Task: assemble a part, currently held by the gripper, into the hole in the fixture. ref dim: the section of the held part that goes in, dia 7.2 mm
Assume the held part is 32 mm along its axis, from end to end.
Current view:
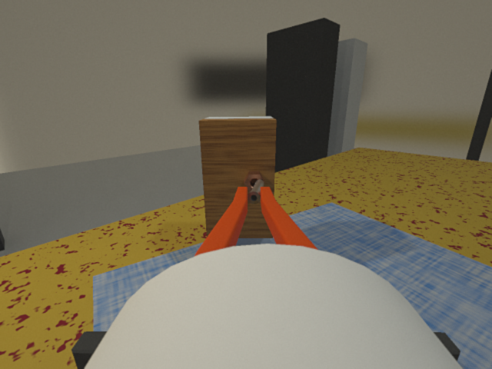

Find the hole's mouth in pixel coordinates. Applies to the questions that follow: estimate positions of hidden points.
[254, 183]

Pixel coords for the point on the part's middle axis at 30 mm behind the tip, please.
[254, 197]

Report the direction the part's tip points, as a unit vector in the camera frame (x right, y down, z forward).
[0.19, -0.33, 0.93]

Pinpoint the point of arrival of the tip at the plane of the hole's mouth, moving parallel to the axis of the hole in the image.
[259, 182]

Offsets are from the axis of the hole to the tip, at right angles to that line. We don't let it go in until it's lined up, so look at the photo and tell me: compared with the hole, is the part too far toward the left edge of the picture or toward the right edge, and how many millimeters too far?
Toward the right edge, 4.5 mm

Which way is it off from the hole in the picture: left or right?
Right

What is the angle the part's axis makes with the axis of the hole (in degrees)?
10.5°
